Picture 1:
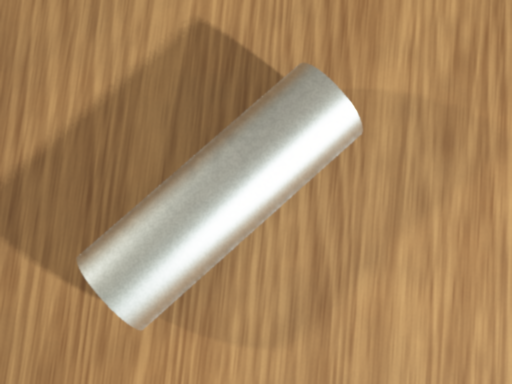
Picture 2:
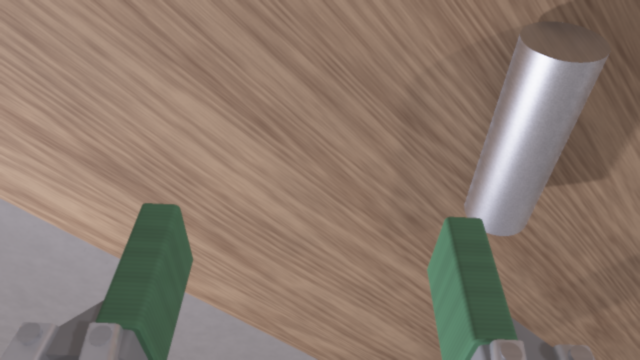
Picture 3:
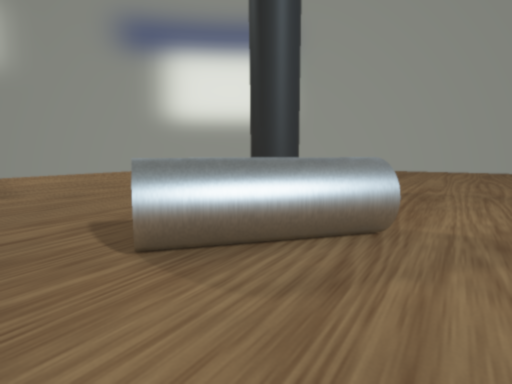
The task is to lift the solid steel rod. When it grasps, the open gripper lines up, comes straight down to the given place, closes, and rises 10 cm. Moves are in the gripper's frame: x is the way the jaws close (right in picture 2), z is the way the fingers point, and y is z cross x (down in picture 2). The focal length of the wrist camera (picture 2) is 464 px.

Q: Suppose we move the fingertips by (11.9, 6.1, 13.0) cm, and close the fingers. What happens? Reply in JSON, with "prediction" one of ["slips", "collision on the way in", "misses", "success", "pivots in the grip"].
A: {"prediction": "success"}
